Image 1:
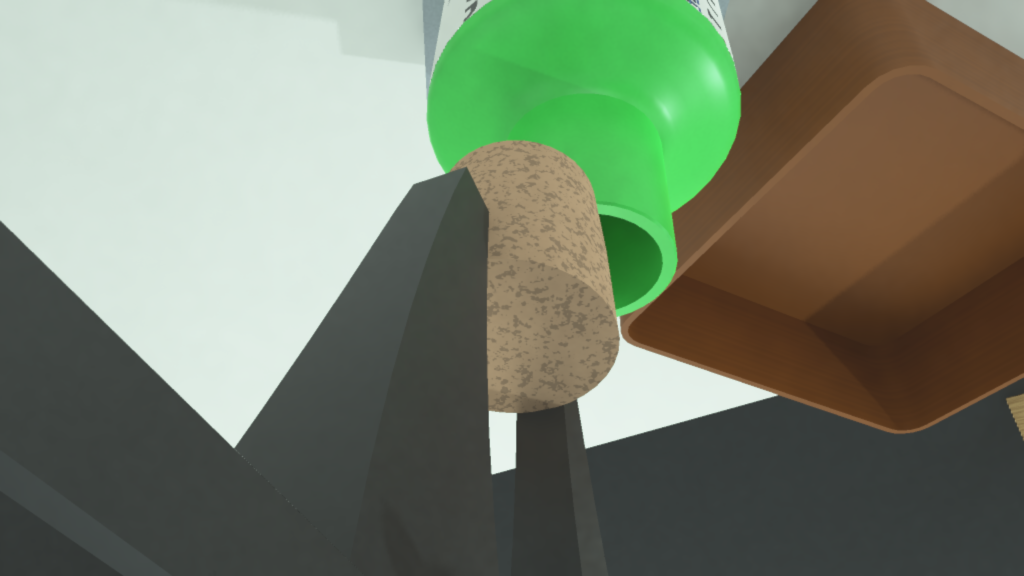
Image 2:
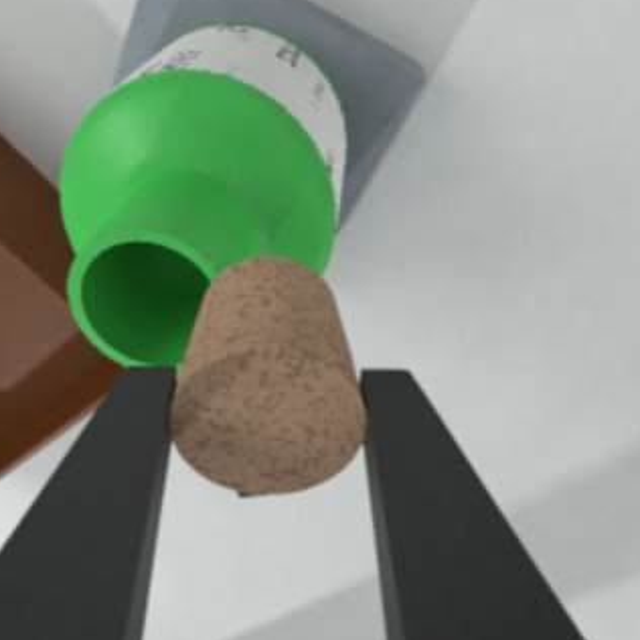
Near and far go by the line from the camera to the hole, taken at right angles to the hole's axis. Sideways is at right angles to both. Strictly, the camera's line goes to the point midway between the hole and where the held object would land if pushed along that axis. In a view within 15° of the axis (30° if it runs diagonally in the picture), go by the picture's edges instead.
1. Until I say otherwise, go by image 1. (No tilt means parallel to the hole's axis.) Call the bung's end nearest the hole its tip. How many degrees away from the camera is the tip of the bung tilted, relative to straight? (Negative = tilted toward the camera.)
7°

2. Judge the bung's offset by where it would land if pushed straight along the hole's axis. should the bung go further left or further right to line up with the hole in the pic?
further right

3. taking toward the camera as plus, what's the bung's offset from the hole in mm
+21.1 mm

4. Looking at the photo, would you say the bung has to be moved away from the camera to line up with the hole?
Yes

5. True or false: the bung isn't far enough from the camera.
True
